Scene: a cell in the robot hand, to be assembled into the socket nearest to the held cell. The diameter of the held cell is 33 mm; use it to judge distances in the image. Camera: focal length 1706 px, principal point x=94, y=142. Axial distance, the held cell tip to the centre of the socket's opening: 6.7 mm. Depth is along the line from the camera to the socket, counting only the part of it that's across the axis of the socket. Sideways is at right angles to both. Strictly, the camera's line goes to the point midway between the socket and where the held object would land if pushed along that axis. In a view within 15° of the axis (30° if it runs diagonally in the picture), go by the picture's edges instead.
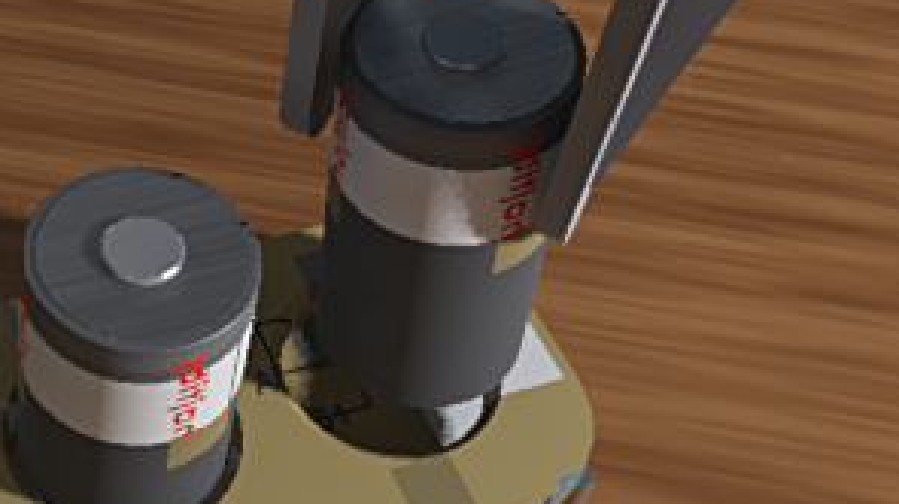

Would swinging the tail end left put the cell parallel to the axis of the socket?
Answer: No

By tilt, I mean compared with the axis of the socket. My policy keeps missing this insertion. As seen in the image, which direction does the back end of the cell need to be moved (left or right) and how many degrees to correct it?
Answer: Right, 5 degrees

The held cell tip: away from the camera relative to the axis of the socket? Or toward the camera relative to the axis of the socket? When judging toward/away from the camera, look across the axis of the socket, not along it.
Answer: Away

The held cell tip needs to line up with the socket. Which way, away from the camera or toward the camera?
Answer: Toward

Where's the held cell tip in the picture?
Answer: x=418, y=324

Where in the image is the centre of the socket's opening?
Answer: x=386, y=360

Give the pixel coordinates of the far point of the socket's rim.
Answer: x=410, y=284

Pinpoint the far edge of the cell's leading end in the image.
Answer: x=440, y=251

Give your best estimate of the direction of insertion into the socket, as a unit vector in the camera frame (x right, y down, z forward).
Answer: [-0.05, 0.68, 0.73]

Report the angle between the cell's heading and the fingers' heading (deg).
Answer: 5 deg

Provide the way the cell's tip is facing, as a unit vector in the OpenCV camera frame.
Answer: [0.04, 0.70, 0.72]

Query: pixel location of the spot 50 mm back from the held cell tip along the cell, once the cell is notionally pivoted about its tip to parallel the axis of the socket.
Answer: x=485, y=109

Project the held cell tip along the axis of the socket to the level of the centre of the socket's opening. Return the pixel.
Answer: x=410, y=349
